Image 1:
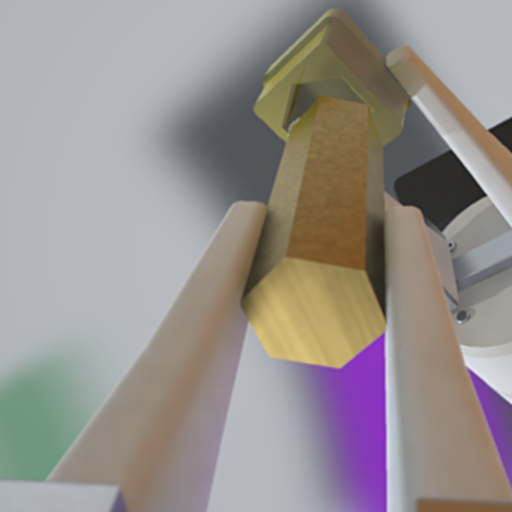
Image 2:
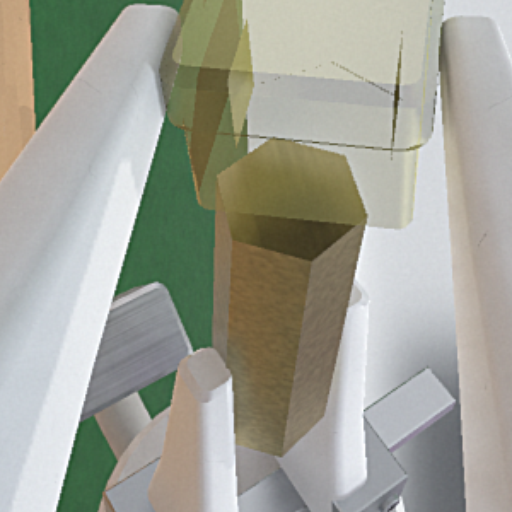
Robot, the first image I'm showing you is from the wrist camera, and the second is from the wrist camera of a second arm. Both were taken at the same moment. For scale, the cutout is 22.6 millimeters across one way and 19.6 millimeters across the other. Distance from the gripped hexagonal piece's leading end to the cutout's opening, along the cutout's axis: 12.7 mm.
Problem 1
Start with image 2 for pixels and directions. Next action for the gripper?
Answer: Swing the gripped hexagonal piece's rear end 6.7° right, pivoting on its tip. Roll it 24.0° counterclockwise, as seen from its rear end. Shift the gripped hexagonal piece 4.3 mm right and 0.9 mm away from the camera. Then slide it straight in.
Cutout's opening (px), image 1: [327, 119]
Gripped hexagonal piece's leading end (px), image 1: [336, 138]
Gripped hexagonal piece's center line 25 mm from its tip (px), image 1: [330, 190]
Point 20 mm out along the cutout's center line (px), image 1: [314, 159]
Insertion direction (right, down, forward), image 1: [0.13, -0.61, 0.78]
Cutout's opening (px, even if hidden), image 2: [319, 127]
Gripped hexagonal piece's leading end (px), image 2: [291, 195]
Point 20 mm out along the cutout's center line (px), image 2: [323, 220]
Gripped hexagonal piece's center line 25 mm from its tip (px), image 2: [280, 292]
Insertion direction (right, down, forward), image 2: [-0.01, -0.72, -0.69]
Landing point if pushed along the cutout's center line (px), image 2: [287, 134]
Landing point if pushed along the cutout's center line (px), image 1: [343, 114]
